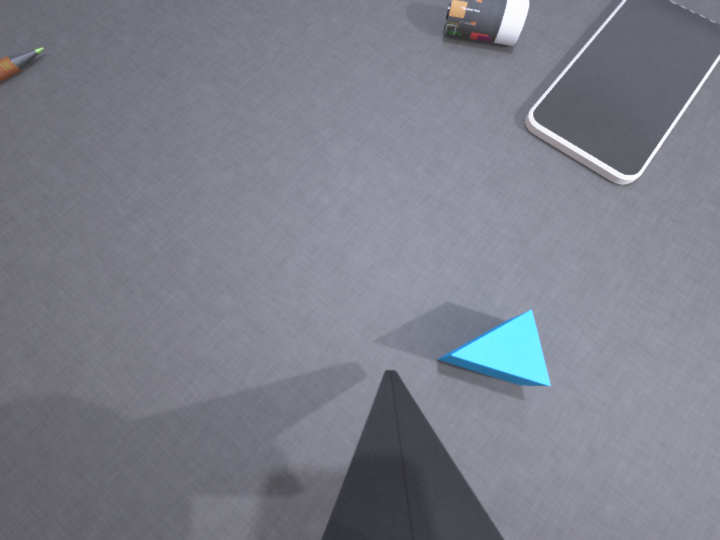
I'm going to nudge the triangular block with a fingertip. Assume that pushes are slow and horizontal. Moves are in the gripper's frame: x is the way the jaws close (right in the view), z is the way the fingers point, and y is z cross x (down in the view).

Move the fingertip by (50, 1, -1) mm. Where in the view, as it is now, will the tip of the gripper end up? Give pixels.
(493, 378)

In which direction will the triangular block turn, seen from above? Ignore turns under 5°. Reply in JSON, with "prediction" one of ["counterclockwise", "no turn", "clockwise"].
{"prediction": "no turn"}

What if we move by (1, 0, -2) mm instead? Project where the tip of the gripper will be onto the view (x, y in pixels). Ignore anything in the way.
(391, 378)

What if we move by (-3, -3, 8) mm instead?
(383, 360)

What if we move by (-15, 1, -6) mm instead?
(359, 385)

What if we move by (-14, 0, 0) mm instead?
(362, 375)
